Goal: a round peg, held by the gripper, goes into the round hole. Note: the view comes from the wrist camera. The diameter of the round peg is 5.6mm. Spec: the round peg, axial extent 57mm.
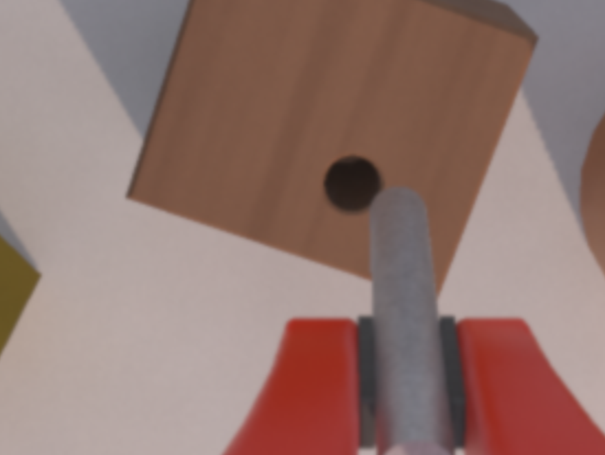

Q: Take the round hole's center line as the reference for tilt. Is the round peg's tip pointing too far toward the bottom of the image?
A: No
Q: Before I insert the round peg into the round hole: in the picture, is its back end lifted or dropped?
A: Dropped
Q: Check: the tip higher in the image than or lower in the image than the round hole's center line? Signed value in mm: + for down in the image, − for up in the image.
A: -1
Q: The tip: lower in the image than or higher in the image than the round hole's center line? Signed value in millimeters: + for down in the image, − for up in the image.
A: -1
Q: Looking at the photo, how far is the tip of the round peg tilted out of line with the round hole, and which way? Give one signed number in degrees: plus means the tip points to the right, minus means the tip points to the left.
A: 2.0°
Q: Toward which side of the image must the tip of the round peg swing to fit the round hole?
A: Left
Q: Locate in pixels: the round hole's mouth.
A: (352, 184)
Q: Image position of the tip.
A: (398, 213)
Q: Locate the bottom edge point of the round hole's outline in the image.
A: (352, 212)
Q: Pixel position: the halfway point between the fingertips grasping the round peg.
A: (405, 337)
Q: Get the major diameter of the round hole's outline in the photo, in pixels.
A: 57 px
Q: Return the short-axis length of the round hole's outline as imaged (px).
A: 56 px
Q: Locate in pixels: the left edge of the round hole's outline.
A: (323, 184)
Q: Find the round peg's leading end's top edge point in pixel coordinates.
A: (398, 186)
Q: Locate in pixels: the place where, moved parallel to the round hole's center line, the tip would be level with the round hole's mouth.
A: (387, 171)
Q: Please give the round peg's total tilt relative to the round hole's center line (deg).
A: 5.6 deg
